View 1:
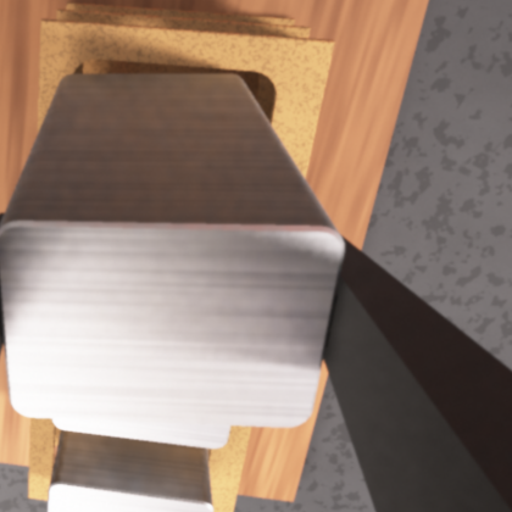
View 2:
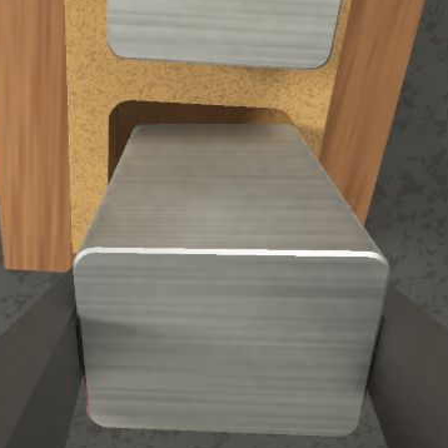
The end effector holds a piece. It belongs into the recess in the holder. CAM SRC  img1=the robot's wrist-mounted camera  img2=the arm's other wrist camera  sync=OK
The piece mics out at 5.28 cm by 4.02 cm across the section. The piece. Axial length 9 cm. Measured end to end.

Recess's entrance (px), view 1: x=166, y=143
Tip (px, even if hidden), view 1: x=148, y=140
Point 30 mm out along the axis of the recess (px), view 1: x=167, y=178
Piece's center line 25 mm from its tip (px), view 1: x=151, y=174
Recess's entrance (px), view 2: x=196, y=174
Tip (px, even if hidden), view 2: x=212, y=184
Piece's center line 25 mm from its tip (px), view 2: x=214, y=213
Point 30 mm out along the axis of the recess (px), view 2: x=200, y=213
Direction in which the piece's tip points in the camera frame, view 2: [0.07, -0.44, 0.90]
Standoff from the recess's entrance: 3.7 mm
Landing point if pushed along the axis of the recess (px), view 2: x=212, y=180
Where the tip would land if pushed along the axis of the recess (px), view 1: x=149, y=136
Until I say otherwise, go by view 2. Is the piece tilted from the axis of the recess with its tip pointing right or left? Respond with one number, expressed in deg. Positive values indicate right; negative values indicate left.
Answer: 1.8
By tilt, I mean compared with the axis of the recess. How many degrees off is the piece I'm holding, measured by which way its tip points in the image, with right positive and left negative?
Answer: 1.8°
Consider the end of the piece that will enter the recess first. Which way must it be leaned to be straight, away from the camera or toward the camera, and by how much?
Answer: Toward the camera, 3.5°
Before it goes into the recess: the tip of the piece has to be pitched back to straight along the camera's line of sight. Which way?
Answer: Toward the lens
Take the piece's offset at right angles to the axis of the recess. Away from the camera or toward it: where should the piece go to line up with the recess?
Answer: Toward it
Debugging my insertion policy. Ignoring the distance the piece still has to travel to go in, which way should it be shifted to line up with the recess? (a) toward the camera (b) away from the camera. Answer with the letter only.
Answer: a
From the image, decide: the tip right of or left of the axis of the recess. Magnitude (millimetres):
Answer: 4.8 mm right
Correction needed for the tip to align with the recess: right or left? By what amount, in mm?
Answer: 4.8 mm left
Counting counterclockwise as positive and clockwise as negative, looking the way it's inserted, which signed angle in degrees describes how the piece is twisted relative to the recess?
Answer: 4.0°
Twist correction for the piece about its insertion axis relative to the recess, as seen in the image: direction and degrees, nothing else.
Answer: clockwise 4.0°
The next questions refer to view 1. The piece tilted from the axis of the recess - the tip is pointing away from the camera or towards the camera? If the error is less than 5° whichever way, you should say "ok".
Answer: ok
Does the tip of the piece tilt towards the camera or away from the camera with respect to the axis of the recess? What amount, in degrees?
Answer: 3.2° towards
